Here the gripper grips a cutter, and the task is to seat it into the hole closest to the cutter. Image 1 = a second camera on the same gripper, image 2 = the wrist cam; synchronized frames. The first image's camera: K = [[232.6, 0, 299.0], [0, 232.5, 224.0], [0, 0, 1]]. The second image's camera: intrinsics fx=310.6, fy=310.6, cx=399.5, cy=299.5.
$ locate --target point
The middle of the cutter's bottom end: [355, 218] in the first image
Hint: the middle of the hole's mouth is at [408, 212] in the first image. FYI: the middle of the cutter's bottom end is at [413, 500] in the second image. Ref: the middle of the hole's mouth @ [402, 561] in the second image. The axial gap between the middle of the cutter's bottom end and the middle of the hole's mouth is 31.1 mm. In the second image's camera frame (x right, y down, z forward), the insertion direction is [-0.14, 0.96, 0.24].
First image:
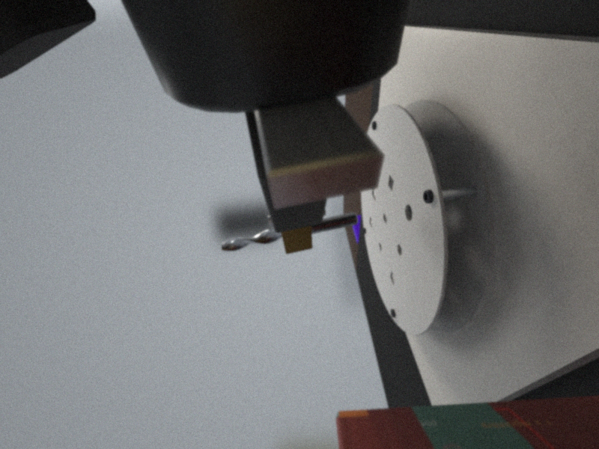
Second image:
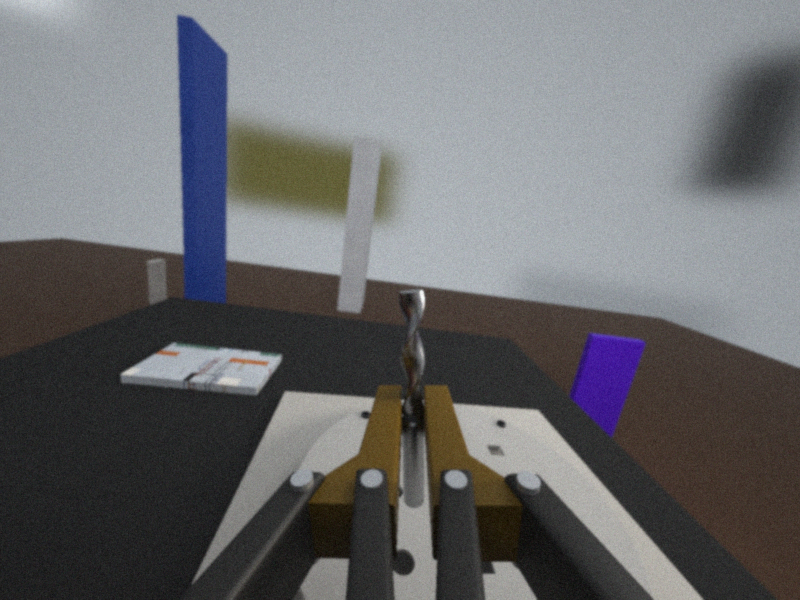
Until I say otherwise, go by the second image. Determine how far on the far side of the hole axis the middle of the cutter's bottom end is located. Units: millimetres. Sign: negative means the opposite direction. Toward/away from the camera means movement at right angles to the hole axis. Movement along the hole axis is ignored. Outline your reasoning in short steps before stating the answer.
The second image: leading end at [413, 500], hole at [402, 561]
The first image: leading end at [355, 218], hole at [408, 212]
Let g be the gap along the axis, d the offset away from the second image's camera, and s the offset to the right in the second image
s ≈ -0.1 mm
In the second image it looks 18.0 mm out along the axis: 0.6 g + 0.8 d = 18.0
In the first image it looks 28.7 mm out along the axis: 0.93 g + 0.32 d + 0.19 s = 28.7
Solving: g = 31.2 mm, d = -0.9 mm
Answer: -0.9
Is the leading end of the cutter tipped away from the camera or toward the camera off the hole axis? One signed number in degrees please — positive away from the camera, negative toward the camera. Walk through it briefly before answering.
Leading end at [413, 500]
50 mm back along its center line: [412, 379]
If it were straight, that would be at [436, 378]
The difference has a component of 4.5 px toward the camera
At about 1.44 px/mm, that's 4.5 / 1.44 = 3.1 mm
Its back end leans asin(3.1 / 50) = 4° that way, so its leading end points away from the camera
Answer: 4
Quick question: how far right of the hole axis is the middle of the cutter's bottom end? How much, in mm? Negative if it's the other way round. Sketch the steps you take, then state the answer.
Leading end at [413, 500], hole at [402, 561]
Gap along the axis ≈ 31.1 mm
Pushed straight in, it lands at [401, 563]
Its miss has a component of 0.2 px left
Scale that way ≈ 2.58 px/mm
Offset = 0.2 / 2.58 = 0.1 mm
Answer: -0.1
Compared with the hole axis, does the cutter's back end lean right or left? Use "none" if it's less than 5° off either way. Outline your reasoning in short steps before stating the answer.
Leading end at [413, 500]
50 mm back along its center line: [412, 379]
If it were straight, that would be at [436, 378]
The difference has a component of 23.4 px left
At about 3.07 px/mm, that's 23.4 / 3.07 = 7.6 mm
Its back end leans asin(7.6 / 50) = 9° that way, so its leading end points right
Answer: left
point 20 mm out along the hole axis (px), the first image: [374, 216]
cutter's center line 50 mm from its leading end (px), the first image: [273, 235]
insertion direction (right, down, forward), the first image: [0.99, -0.11, -0.06]
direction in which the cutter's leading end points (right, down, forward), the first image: [0.98, -0.21, 0.07]
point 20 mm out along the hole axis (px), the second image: [409, 522]
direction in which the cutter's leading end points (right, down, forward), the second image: [0.02, 0.96, 0.27]
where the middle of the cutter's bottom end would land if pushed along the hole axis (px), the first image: [409, 212]
